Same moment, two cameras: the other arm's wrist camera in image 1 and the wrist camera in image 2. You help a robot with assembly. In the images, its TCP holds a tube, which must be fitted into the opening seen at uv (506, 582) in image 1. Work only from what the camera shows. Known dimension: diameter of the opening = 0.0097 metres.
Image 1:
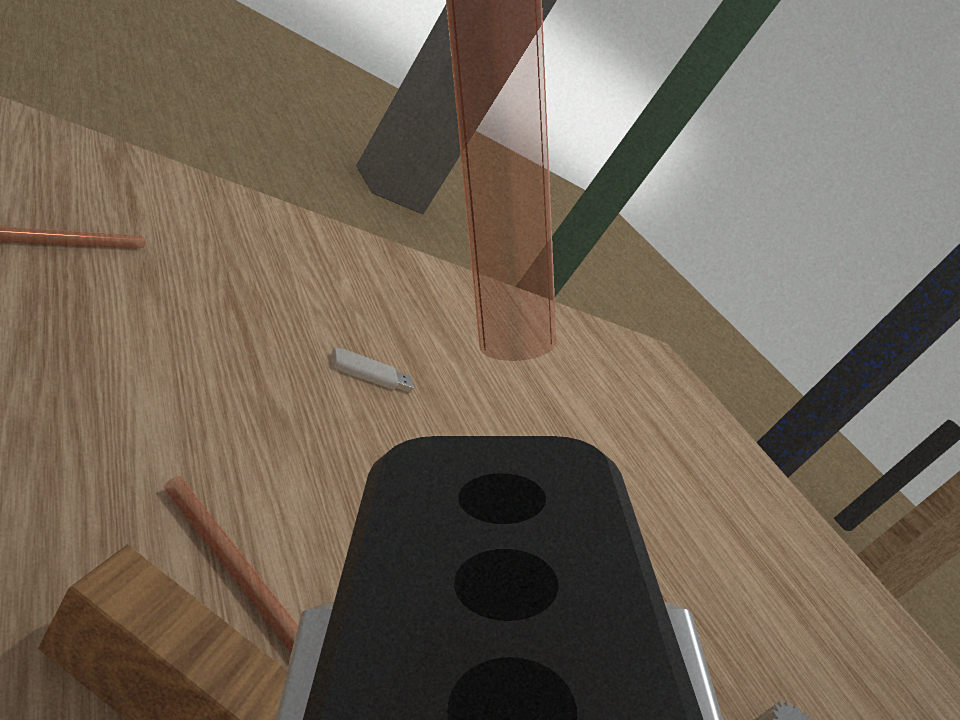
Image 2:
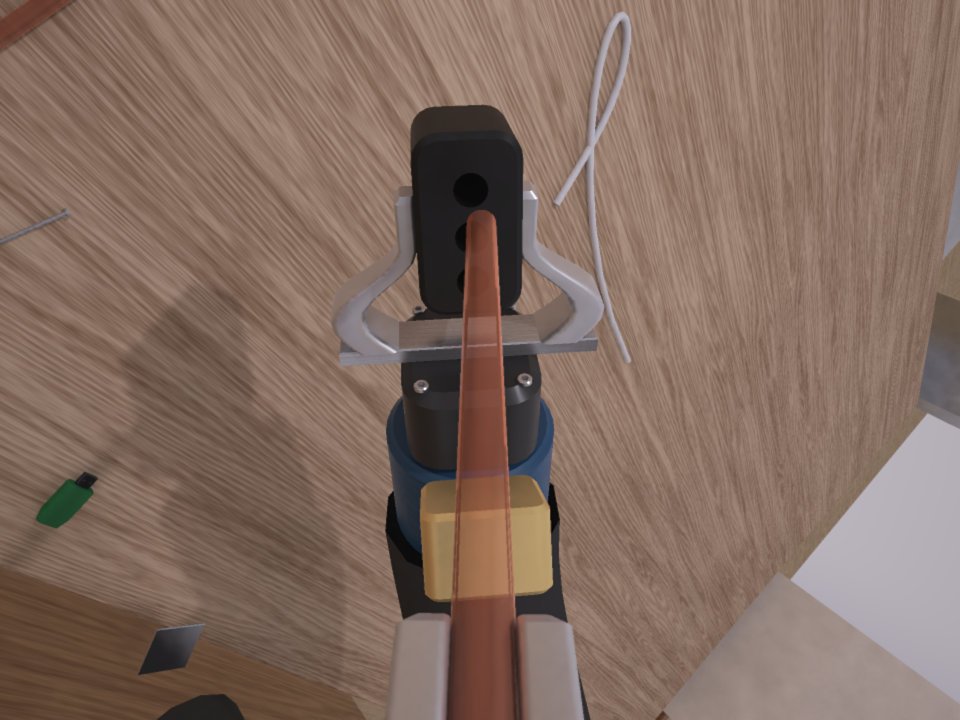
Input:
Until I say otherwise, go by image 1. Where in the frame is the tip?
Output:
(517, 343)

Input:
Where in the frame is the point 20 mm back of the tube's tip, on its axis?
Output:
(502, 126)

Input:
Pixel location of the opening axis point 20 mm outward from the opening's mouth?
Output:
(509, 388)

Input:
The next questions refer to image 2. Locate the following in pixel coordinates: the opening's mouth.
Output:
(472, 237)

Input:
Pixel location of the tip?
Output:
(481, 223)

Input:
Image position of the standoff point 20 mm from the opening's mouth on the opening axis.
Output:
(477, 265)

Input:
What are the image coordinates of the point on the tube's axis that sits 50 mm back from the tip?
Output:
(481, 322)

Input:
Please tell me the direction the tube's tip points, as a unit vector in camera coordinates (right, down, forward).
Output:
[0.00, -0.55, 0.84]

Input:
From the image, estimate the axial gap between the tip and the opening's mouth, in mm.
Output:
19.5 mm

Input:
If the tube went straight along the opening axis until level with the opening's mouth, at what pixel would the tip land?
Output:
(475, 199)

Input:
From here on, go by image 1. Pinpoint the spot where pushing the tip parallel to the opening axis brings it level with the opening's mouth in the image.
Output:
(513, 511)

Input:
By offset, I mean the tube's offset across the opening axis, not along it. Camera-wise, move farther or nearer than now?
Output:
Nearer

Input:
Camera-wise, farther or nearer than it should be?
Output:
Farther

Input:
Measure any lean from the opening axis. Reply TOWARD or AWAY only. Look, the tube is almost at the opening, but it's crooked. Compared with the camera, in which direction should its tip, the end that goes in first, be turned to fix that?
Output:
TOWARD

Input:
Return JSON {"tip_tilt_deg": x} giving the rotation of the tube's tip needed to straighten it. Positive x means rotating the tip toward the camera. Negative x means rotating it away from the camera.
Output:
{"tip_tilt_deg": 3}

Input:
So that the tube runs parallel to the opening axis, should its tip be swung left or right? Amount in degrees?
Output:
left, 5°

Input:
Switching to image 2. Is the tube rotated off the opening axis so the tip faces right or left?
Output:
right

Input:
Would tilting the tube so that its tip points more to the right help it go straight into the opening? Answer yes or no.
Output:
no
